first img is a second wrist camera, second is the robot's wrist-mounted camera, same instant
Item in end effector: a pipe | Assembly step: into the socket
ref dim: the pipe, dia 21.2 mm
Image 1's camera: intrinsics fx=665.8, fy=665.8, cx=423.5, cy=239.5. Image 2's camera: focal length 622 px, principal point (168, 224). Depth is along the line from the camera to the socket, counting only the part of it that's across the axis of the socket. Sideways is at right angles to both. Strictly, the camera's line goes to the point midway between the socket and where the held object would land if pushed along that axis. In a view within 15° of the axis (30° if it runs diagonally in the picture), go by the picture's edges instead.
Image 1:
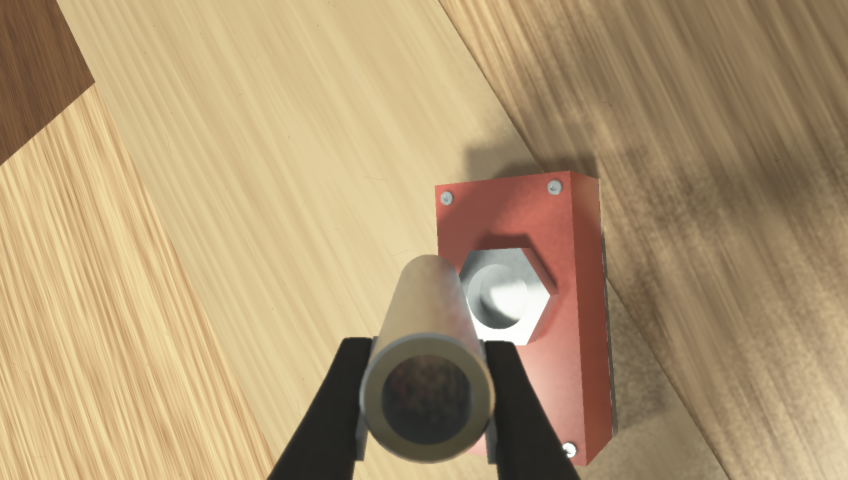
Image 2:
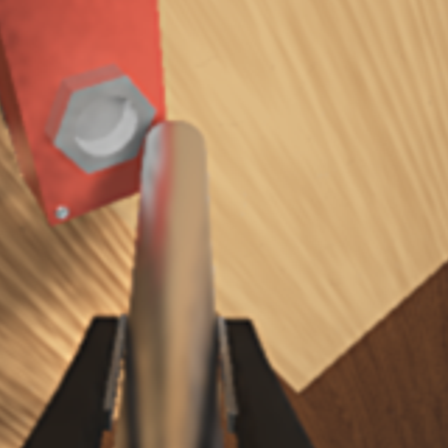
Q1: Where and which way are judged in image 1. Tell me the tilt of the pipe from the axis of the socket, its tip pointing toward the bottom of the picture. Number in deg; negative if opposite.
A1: -9
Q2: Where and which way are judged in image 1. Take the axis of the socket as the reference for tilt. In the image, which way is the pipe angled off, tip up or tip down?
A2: Tip up
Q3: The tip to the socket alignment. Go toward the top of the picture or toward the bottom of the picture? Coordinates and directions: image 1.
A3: down
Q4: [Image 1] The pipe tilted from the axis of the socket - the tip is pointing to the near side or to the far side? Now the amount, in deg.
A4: far side, 27°
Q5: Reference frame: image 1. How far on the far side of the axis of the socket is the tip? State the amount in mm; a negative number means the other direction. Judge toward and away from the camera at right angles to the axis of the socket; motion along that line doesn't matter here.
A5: 17
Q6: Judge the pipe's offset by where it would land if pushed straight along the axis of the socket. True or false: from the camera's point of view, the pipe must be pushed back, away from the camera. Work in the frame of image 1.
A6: False
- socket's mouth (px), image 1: (497, 296)
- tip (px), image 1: (429, 284)
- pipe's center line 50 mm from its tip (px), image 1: (428, 311)
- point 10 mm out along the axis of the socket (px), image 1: (485, 299)
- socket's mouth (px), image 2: (106, 126)
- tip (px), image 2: (175, 147)
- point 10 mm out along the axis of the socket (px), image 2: (118, 140)
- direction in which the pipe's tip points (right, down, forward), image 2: [0.02, -0.60, 0.80]
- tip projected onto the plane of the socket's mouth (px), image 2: (153, 124)
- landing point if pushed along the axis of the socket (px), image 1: (451, 282)
